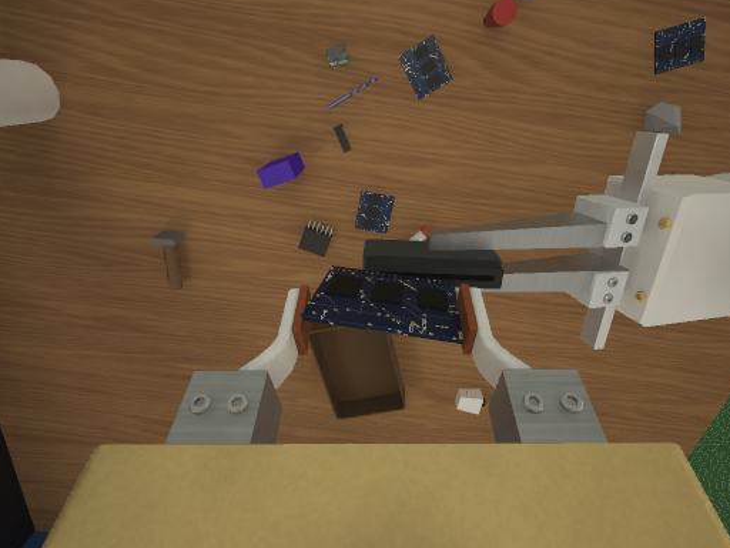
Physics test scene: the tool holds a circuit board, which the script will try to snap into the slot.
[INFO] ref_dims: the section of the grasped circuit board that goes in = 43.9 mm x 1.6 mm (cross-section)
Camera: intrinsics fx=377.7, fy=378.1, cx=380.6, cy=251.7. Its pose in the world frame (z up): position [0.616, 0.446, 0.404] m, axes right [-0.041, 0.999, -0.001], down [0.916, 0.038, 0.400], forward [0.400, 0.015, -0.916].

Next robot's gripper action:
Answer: Tilt the circuit board's tail end 6° to the right and 3° further from the camera, pivoting on its leading end. Turn it 3° anticlockwise, as seen from its tail end. Move the circuit board 14.9 mm to the right and 4.7 mm further from the camera. Then guide it straight in.

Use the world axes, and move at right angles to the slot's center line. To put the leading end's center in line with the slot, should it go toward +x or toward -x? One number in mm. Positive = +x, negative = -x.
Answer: 1.1

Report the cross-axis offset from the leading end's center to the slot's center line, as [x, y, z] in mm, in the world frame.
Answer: [1.1, 15.6, 0.1]

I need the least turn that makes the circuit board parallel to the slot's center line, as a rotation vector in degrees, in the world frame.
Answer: [-6, 2, 0]

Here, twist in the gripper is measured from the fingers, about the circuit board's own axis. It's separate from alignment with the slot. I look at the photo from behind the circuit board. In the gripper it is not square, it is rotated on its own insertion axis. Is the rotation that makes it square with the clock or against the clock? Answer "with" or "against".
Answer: against

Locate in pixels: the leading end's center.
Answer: (392, 275)

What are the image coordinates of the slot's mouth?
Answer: (434, 276)

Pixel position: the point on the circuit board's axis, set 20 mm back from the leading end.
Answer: (386, 300)

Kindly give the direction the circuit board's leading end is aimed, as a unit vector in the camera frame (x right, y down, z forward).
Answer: [0.11, -0.33, 0.94]

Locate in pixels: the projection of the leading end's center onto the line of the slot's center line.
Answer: (435, 280)

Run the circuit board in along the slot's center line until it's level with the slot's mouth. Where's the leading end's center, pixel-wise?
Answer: (392, 272)

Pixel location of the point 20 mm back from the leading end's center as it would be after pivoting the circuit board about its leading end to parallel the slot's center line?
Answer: (393, 302)
